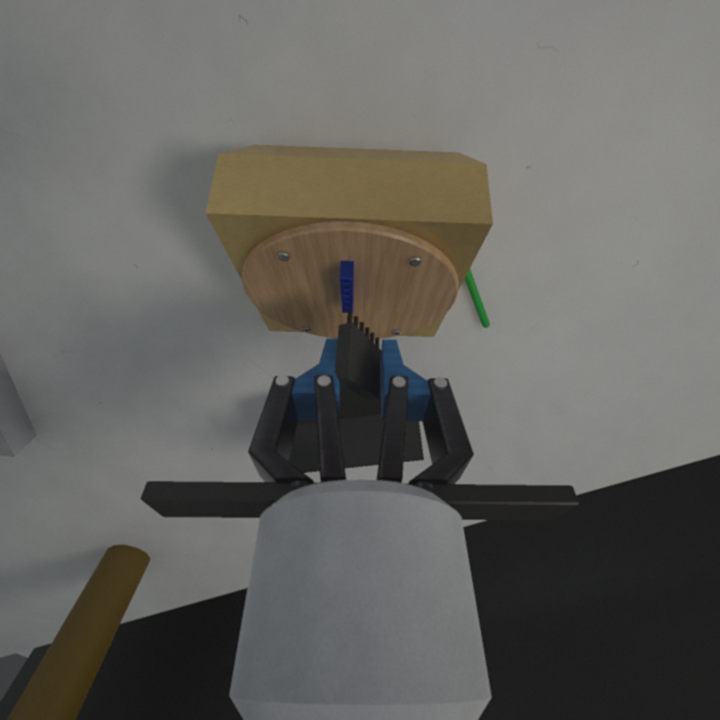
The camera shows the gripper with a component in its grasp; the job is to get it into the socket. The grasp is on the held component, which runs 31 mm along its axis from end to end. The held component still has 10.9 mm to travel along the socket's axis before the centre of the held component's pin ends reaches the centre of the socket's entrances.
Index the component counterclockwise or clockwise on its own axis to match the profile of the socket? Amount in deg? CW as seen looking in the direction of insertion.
30° clockwise
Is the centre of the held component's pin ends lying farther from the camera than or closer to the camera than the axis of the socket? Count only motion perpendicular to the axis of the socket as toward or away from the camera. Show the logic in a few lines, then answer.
Leading end at [364, 325], socket at [347, 297]
Gap along the axis ≈ 10.9 mm
Pushed straight in, it lands at [365, 303]
Its miss has a component of 4.8 px farther from the camera
Scale that way ≈ 1.1 px/mm
Offset = 4.8 / 1.1 = 4.4 mm
Answer: farther
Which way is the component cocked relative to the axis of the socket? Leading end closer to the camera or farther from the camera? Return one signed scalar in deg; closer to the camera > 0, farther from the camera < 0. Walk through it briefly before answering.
Leading end at [364, 325]
30 mm back along its center line: [361, 389]
If it were straight, that would be at [362, 391]
The difference has a component of 1.8 px closer to the camera
At about 0.63 px/mm, that's 1.8 / 0.63 = 2.9 mm
Its back end leans asin(2.9 / 30) = 6° that way, so its leading end points farther from the camera
Answer: -6
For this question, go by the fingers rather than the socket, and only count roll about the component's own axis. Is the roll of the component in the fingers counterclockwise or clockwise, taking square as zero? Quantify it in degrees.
30° counterclockwise
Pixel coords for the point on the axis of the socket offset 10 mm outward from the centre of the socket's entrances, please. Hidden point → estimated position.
[345, 318]
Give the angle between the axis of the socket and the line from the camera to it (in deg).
61
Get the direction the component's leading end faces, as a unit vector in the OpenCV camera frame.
[0.05, -0.90, 0.42]
